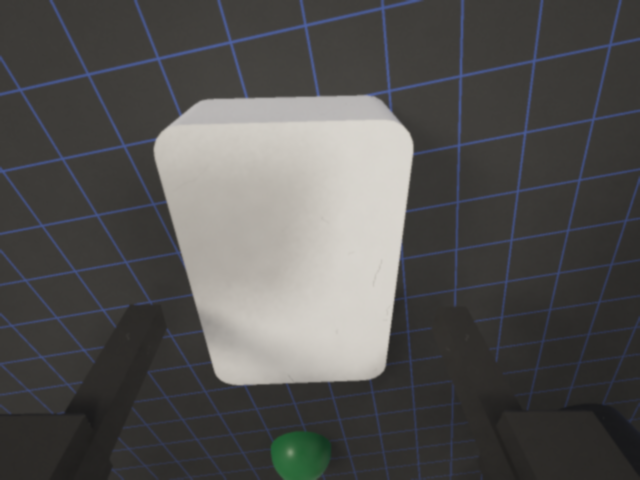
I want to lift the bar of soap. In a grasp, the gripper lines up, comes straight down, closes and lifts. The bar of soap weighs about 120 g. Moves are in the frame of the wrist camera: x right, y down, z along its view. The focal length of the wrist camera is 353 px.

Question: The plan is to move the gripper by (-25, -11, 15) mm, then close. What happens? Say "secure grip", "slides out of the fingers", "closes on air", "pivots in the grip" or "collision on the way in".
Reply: collision on the way in
